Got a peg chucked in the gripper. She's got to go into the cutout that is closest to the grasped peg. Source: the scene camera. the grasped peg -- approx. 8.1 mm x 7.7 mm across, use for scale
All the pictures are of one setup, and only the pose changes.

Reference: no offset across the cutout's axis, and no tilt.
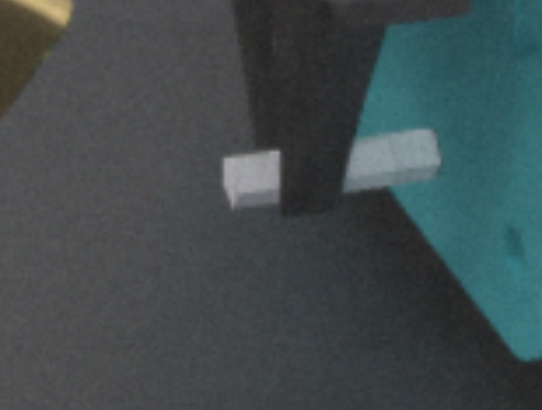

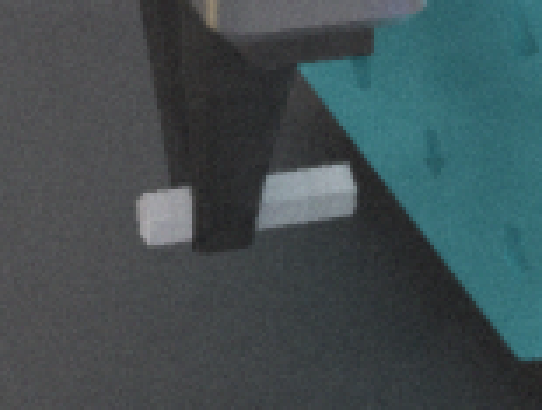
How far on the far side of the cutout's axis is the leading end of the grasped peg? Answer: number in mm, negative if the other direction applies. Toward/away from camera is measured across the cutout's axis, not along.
2
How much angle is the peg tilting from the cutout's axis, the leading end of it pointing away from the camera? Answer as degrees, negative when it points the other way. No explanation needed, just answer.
2
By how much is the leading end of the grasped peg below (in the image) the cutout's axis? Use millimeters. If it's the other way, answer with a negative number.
4
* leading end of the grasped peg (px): [347, 188]
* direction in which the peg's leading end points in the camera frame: [0.92, -0.13, 0.38]

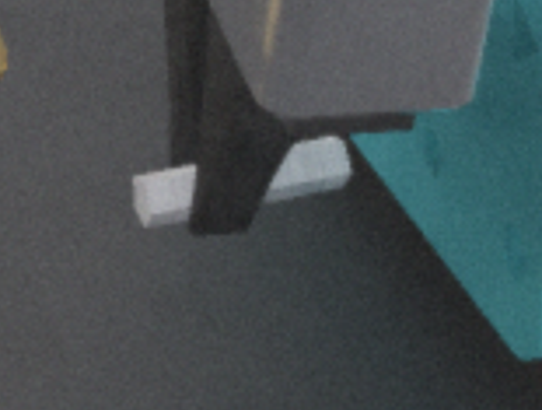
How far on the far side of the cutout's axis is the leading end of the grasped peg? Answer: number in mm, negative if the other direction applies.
1
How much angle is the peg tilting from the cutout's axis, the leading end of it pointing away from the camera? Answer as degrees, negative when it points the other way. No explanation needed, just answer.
6
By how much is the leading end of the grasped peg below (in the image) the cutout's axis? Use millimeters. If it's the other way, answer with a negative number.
-1
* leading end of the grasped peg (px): [339, 160]
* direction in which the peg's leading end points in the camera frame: [0.88, -0.17, 0.43]
